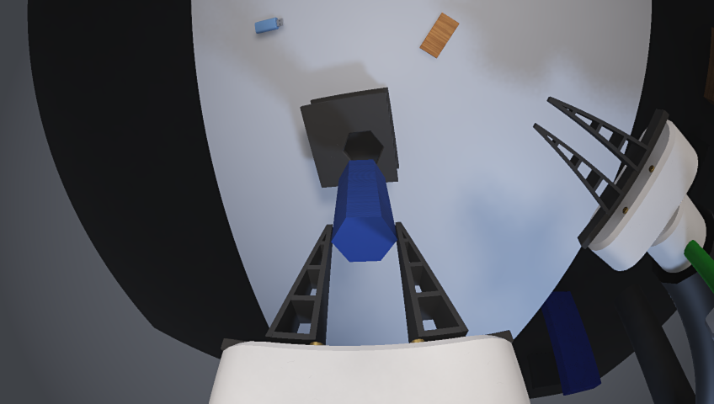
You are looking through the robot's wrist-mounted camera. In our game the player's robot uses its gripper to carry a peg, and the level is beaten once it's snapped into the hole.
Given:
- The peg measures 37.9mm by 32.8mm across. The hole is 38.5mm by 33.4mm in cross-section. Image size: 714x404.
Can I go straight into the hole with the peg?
No. Tilt the peg's back end 9° left and 5° to the far side, pivoting on its tip. Roll it 8° counterclockwise, as seen from its back end. Shift the peg 8.1 mm left and 7.7 mm to the near side. Then slide it straight in.

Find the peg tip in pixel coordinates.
(361, 178)

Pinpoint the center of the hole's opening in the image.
(362, 149)

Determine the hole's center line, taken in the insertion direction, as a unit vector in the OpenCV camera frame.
[0.17, -0.54, 0.82]

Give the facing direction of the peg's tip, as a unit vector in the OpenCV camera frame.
[0.00, -0.52, 0.85]

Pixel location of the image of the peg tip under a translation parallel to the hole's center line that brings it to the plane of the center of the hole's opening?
(368, 159)

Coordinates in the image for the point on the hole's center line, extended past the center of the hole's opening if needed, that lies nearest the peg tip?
(355, 167)

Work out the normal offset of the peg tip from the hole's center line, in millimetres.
11.1
